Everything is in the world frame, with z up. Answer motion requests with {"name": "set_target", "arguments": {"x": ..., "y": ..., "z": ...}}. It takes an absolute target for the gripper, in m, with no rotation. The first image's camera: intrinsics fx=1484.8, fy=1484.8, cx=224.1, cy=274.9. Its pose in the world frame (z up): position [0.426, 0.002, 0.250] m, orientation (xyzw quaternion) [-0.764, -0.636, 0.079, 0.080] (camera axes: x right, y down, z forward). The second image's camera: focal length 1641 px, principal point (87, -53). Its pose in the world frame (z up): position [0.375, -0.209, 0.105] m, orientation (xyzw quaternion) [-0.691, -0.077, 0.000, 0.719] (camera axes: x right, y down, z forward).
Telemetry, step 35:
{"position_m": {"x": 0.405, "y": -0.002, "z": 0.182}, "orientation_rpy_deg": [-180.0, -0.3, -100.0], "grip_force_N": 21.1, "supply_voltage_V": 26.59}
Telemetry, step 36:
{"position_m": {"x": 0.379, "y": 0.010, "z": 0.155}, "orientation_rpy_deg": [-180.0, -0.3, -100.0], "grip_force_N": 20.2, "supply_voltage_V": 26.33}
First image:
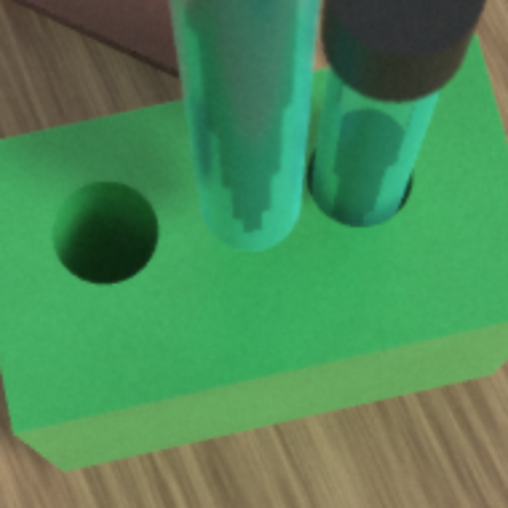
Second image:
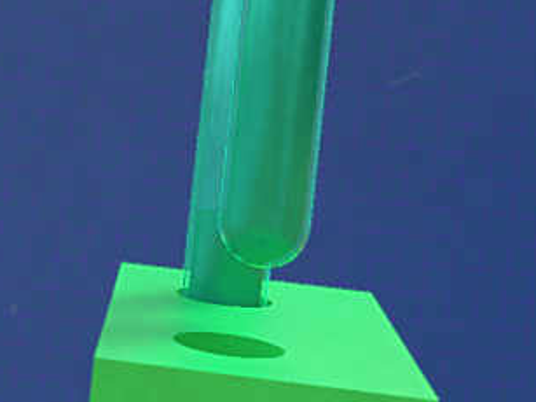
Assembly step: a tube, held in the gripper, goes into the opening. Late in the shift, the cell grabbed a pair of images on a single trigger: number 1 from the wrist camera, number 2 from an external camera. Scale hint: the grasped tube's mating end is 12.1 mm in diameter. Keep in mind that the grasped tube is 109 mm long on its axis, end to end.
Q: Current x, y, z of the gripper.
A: {"x": 0.379, "y": 0.010, "z": 0.155}

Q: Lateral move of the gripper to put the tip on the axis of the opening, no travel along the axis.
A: {"name": "set_target", "arguments": {"x": 0.376, "y": -0.008, "z": 0.155}}

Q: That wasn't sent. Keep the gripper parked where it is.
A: {"name": "set_target", "arguments": {"x": 0.379, "y": 0.010, "z": 0.155}}

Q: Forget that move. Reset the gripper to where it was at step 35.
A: {"name": "set_target", "arguments": {"x": 0.405, "y": -0.002, "z": 0.182}}
